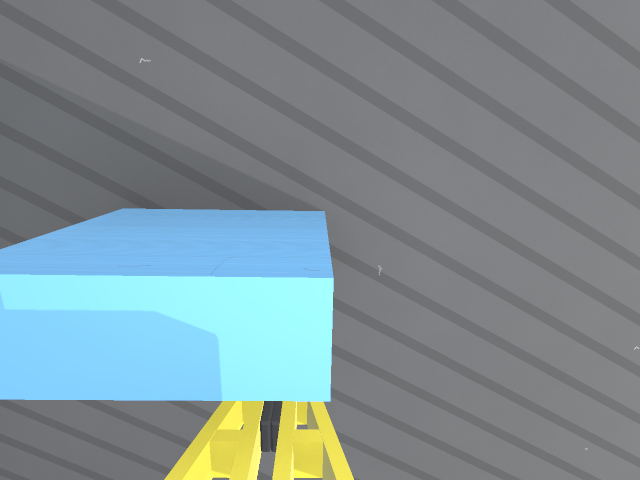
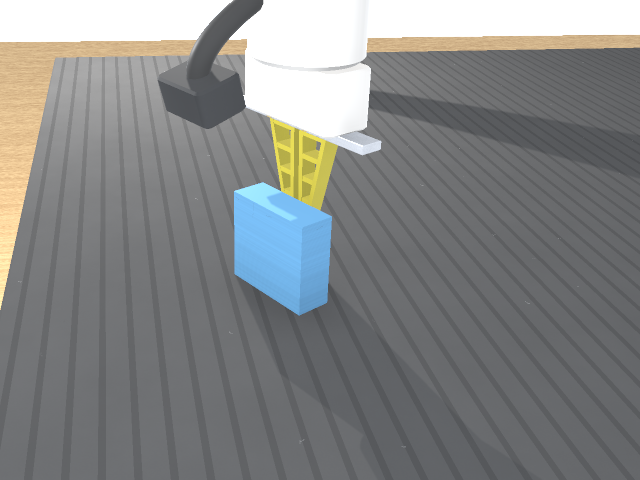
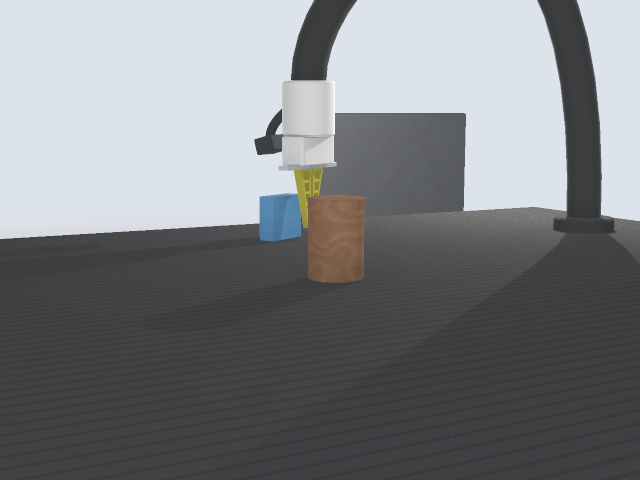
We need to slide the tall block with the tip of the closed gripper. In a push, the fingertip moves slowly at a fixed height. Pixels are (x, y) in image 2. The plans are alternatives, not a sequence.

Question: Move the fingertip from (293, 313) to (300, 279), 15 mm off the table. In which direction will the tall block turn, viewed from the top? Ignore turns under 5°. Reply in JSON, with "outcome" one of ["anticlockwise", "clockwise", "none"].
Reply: {"outcome": "anticlockwise"}

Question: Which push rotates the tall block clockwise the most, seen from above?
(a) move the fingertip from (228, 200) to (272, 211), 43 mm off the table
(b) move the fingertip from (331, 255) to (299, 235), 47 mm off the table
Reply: (a)
